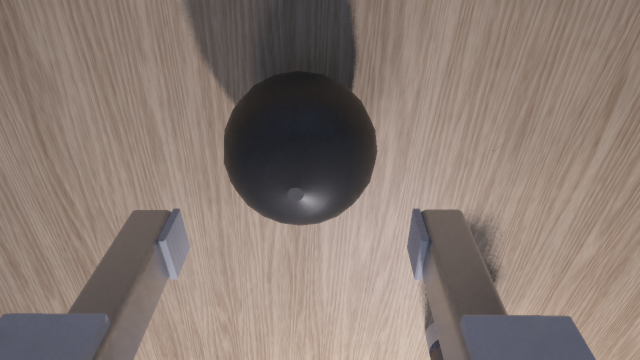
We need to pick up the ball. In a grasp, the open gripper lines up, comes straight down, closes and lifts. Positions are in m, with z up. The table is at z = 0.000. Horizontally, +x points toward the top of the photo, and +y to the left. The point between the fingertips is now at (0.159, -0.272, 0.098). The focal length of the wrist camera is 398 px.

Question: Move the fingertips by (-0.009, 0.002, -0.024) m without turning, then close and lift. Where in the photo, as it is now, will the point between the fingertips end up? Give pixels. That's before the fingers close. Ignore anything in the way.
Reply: (297, 204)

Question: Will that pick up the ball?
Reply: No.

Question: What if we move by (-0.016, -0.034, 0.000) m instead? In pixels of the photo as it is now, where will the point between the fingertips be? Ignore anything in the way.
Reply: (396, 264)

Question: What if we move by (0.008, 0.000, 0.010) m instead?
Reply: (294, 228)

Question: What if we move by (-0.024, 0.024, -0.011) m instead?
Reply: (237, 254)

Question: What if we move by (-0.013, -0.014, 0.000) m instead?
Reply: (340, 257)

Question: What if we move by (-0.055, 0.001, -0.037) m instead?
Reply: (304, 264)

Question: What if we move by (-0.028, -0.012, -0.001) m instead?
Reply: (333, 284)

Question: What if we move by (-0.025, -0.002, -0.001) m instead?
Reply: (305, 280)

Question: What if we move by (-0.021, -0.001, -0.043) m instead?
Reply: (307, 200)
